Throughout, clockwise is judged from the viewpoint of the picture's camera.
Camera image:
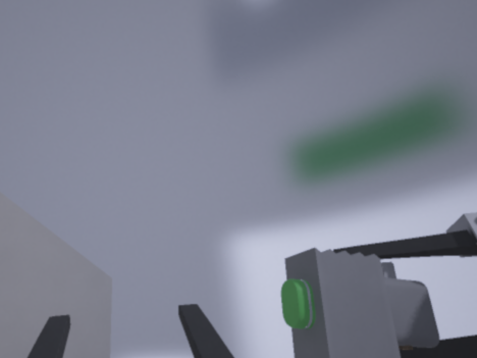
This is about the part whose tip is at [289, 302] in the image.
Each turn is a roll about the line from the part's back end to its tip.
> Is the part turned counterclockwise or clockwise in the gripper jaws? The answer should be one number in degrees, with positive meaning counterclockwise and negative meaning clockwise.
-12

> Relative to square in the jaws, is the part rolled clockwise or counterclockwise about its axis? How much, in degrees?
clockwise, 12 deg
